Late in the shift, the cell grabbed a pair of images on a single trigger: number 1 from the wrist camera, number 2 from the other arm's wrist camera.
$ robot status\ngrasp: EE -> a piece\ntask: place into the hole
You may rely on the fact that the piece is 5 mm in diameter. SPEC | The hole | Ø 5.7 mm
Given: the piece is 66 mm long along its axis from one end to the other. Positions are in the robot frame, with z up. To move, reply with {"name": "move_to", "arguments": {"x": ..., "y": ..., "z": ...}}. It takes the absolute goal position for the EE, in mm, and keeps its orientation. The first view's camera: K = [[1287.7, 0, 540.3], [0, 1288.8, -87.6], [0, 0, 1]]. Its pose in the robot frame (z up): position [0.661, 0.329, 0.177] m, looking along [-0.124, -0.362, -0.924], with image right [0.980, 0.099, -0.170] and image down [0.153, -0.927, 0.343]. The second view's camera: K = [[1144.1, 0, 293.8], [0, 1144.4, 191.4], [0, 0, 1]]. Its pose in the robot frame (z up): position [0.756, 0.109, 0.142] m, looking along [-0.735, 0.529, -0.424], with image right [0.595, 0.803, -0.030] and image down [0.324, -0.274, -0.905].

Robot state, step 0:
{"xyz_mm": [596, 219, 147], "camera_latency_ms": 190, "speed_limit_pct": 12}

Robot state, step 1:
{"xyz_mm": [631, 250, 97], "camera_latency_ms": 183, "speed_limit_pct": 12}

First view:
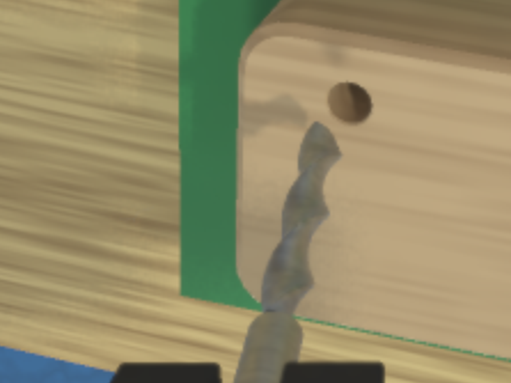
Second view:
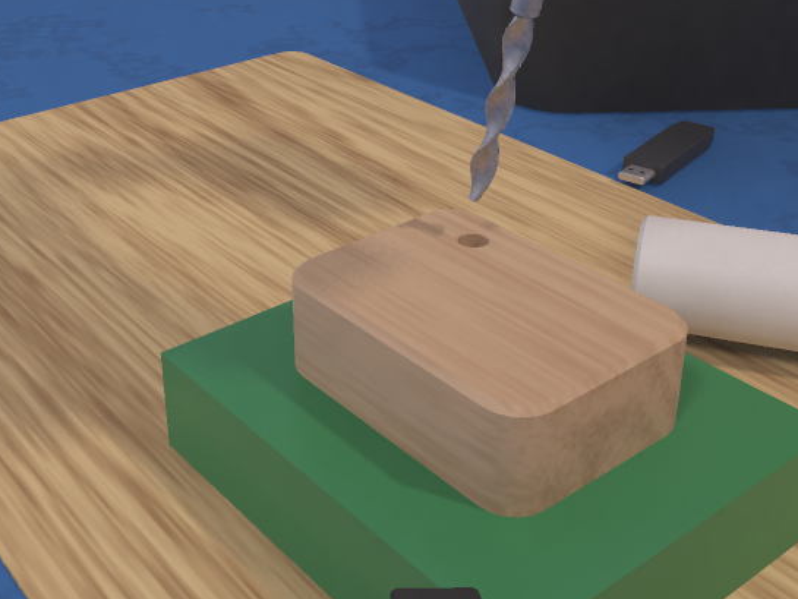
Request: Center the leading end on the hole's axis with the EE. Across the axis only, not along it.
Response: {"name": "move_to", "arguments": {"x": 631, "y": 250, "z": 97}}
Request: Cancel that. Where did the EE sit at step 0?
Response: [596, 219, 147]
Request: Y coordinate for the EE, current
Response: 250
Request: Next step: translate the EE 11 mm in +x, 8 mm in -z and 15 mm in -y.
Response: {"name": "move_to", "arguments": {"x": 642, "y": 235, "z": 89}}
